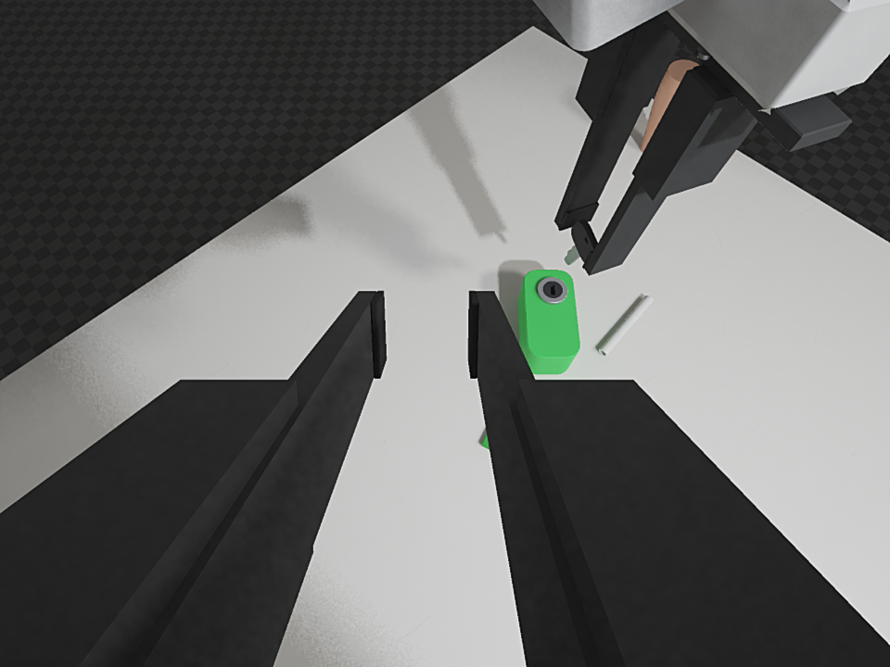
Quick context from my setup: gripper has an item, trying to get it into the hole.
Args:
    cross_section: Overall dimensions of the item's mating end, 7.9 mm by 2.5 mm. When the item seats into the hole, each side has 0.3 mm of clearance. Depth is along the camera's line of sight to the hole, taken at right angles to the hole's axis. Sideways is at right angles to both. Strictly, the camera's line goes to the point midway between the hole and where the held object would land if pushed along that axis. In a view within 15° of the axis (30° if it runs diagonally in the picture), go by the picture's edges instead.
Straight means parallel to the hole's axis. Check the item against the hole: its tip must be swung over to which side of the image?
Right
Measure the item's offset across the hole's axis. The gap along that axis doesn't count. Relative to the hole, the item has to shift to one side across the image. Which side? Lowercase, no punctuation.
left
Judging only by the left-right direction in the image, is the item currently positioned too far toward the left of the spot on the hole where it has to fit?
No
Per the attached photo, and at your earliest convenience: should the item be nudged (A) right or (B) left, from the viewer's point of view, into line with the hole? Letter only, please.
B
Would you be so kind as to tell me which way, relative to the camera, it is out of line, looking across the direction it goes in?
Away from the camera
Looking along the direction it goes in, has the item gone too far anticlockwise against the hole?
Yes
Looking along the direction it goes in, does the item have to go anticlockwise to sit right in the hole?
No
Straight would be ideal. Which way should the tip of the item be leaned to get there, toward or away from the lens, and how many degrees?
Toward the lens, 18.5°
